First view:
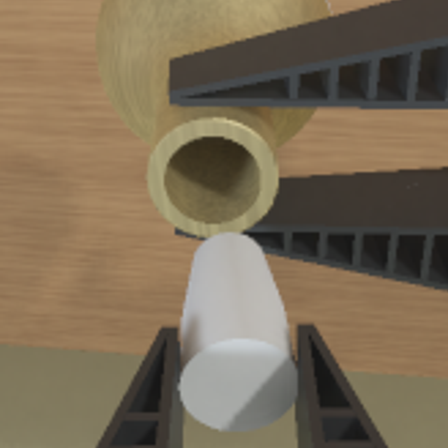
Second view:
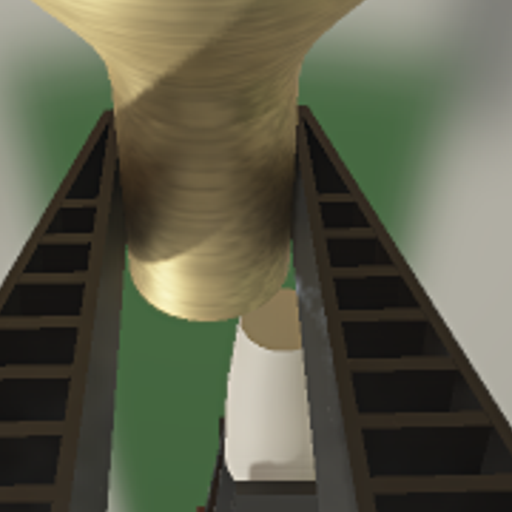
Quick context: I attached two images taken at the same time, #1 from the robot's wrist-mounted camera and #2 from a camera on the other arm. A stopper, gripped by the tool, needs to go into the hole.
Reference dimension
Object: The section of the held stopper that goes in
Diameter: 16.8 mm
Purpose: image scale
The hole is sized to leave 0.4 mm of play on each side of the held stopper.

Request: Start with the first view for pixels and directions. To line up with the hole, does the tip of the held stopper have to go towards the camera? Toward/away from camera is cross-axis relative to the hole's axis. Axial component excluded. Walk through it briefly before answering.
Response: The first view: tip at [229, 263], hole at [212, 181]
The second view: tip at [281, 318], hole at [209, 259]
Let g be the gap along the axis, d the offset away from the first view's camera, and s the offset to the right in the first view
s ≈ 3.0 mm
In the first view it looks 14.4 mm out along the axis: 0.46 g + 0.89 d - 0.02 s = 14.4
In the second view it looks 9.3 mm out along the axis: 0.68 g + 0.73 s = 9.3
Solving: g = 10.5 mm, d = 10.8 mm
Final answer: yes

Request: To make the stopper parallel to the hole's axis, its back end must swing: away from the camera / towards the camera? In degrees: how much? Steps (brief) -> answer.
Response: Tip at [229, 263]
30 mm back along its center line: [238, 369]
If it were straight, that would be at [230, 369]
The difference has a component of 0.2 px towards the camera
At about 5.15 px/mm, that's 0.2 / 5.15 = 0.0 mm
Its back end leans asin(0.0 / 30) = 0° that way
Final answer: 0°

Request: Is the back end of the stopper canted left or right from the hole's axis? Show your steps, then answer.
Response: Tip at [229, 263]
30 mm back along its center line: [238, 369]
If it were straight, that would be at [230, 369]
The difference has a component of 8.1 px right
At about 6.61 px/mm, that's 8.1 / 6.61 = 1.2 mm
Its back end leans asin(1.2 / 30) = 2° that way, so its tip points left
Final answer: right

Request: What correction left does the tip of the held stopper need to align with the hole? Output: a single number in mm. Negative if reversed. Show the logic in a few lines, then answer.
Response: Tip at [229, 263], hole at [212, 181]
Gap along the axis ≈ 10.6 mm
Pushed straight in, it lands at [228, 233]
Its miss has a component of 16.1 px right
Scale that way ≈ 5.44 px/mm
Offset = 16.1 / 5.44 = 3.0 mm
Final answer: +3.0
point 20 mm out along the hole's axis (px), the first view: [211, 238]
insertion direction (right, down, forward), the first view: [-0.01, -0.59, 0.81]
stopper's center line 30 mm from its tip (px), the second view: [276, 438]
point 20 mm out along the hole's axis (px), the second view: [211, 344]
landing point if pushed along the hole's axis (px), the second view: [283, 271]

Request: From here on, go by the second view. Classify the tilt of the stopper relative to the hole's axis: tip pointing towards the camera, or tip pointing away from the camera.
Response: away

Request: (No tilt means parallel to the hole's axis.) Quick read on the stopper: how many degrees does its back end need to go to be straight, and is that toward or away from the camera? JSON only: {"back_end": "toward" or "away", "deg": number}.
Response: {"back_end": "away", "deg": 2}
